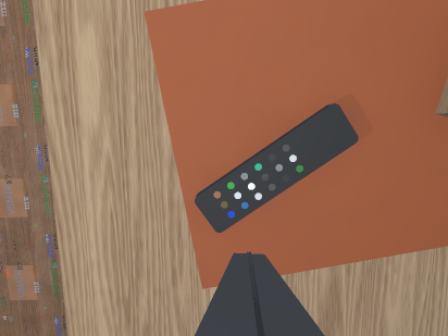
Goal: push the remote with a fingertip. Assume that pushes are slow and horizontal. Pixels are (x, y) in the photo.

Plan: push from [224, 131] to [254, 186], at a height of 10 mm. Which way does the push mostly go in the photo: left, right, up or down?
down

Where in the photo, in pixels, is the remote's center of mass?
[274, 168]

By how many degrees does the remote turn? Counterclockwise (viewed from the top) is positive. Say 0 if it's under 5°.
23
